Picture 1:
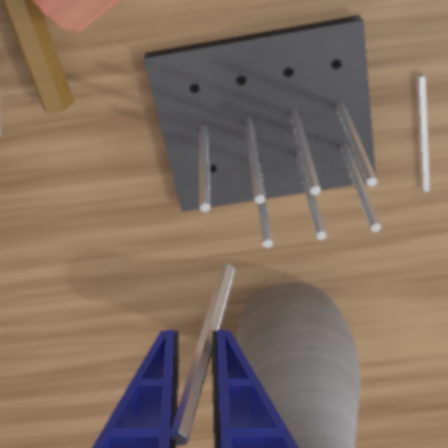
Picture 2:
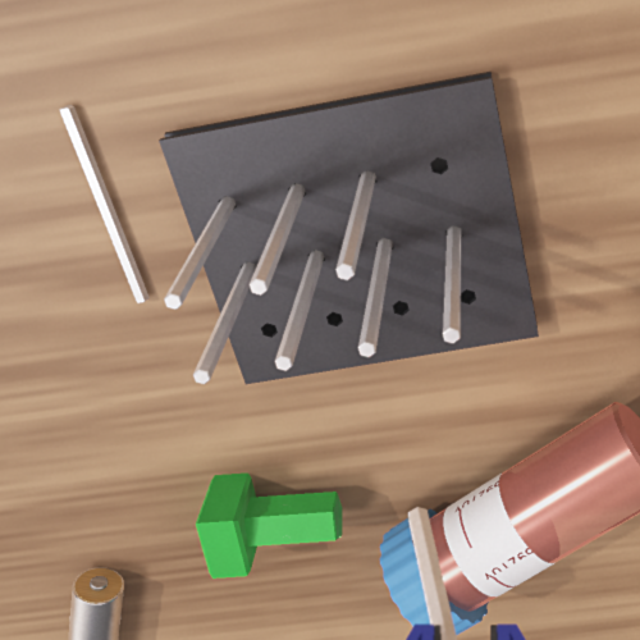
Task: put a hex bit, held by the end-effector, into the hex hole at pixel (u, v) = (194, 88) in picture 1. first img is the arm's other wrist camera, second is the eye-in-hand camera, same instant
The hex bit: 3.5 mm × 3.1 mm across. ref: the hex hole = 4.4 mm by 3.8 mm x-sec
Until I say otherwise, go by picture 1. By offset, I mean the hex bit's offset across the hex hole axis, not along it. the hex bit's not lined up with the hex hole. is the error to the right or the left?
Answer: to the right
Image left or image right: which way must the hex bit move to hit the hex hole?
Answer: Image left
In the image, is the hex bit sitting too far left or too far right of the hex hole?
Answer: Right
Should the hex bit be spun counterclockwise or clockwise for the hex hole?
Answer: Counterclockwise
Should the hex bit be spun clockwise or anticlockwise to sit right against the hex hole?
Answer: anticlockwise
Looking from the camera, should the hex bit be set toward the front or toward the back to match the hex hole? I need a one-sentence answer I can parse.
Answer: It should be set toward the front.
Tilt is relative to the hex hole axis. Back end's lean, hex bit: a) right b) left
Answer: b
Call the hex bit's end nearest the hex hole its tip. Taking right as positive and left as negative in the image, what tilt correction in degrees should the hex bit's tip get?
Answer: -12°
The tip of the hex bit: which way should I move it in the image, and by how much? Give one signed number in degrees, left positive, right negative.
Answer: 12°
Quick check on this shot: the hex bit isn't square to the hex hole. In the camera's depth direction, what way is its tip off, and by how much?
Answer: Away from the camera, 8°
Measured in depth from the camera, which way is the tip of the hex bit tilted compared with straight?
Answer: Away from the camera
